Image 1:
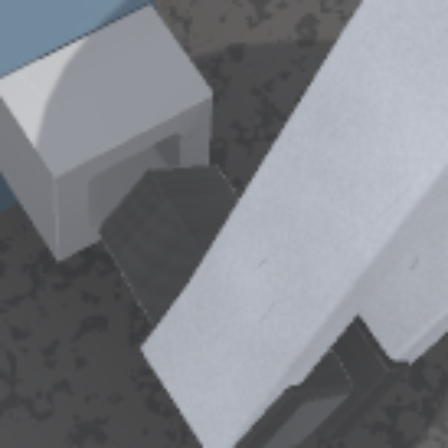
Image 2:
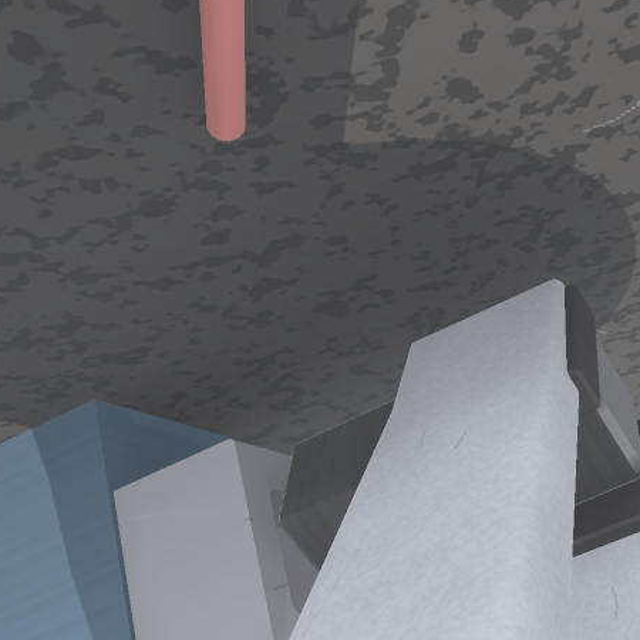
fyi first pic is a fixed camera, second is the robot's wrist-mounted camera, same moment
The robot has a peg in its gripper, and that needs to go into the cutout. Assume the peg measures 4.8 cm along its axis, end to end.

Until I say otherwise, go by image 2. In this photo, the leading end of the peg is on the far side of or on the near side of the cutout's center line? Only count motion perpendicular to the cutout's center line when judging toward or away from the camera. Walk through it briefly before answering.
Image 2: tip at (315, 523), cutout at (316, 554)
Image 1: tip at (155, 194), cutout at (134, 180)
Let g be the gap along the axis, d the offset away from image 2's camera, and s the offset downward in image 2
s ≈ -4.2 mm
In image 2 it looks 1.4 mm out along the axis: 0.87 g + 0.49 d + 0.01 s = 1.4
In image 1 it looks 1.6 mm across the axis (right is positive): -1.0 d - 0.03 s = 1.6
Solving: g = 2.5 mm, d = -1.5 mm
Answer: Near side
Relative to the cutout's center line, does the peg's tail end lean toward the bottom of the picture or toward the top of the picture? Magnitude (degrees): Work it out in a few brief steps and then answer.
Tip at (315, 523)
30 mm back along its center line: (497, 444)
If it were straight, that would be at (495, 448)
The difference has a component of 3.1 px toward the top of the picture
At about 7.2 px/mm, that's 3.1 / 7.2 = 0.4 mm
Its tail end leans asin(0.4 / 30) = 1° that way, so its tip points toward the bottom of the picture
Answer: Up, 1 degree
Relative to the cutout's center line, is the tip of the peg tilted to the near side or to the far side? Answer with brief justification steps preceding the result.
If it were straight, the peg would be seen about 61° from end-on
It's seen about 64° from end-on
Its tail end leans 64 - 61 = 3° to the far side, so its tip points to the near side
Answer: Near side
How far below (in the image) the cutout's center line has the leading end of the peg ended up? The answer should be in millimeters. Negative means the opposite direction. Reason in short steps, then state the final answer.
Tip at (315, 523), cutout at (316, 554)
Gap along the axis ≈ 2.5 mm
Pushed straight in, it lands at (301, 529)
Its miss has a component of 29.2 px toward the top of the picture
Scale that way ≈ 6.88 px/mm
Offset = 29.2 / 6.88 = 4.2 mm
Answer: -4.2
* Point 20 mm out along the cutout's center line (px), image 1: (194, 270)
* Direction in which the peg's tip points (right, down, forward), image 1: [-0.48, -0.76, 0.45]
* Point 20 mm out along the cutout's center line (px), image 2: (433, 506)
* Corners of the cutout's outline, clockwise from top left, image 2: (268, 487), (336, 503), (363, 618), (294, 613)
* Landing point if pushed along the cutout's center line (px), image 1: (147, 183)
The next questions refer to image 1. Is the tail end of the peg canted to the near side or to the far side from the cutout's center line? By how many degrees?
Far side, 1 degree
